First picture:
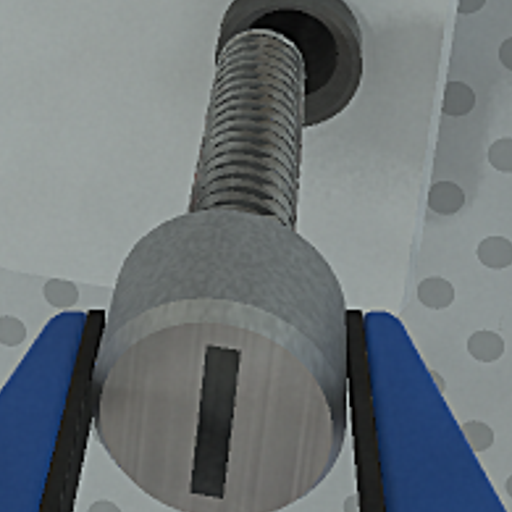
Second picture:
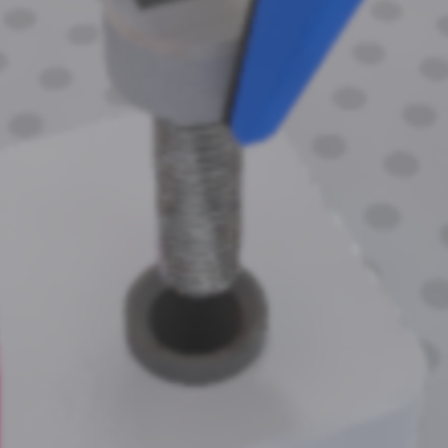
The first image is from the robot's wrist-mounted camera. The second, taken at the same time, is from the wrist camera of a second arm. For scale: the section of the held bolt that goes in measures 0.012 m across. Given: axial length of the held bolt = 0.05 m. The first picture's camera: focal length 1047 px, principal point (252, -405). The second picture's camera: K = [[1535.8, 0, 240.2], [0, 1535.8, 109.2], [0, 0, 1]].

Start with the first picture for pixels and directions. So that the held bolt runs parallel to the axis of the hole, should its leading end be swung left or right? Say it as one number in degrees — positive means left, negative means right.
0
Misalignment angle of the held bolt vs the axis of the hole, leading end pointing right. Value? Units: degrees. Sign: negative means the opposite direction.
0
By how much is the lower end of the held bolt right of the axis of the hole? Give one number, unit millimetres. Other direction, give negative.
-3.5
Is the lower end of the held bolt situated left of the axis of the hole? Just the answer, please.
yes
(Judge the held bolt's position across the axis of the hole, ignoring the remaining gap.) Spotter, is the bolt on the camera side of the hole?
Yes
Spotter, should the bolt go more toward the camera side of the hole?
No
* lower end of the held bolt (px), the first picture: (261, 66)
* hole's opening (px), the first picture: (288, 62)
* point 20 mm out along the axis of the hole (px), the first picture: (279, 166)
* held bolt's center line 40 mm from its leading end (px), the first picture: (227, 326)
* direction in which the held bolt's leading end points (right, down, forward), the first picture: [0.09, -0.18, 0.98]
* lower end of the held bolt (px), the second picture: (199, 264)
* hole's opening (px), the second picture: (195, 308)
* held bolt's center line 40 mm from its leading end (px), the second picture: (198, 49)
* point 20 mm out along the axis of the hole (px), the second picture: (195, 211)
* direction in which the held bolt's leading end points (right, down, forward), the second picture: [-0.02, 0.72, 0.69]
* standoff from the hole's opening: 4.6 mm
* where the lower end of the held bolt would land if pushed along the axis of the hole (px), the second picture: (199, 285)
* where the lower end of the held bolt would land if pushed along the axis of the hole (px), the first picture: (264, 45)
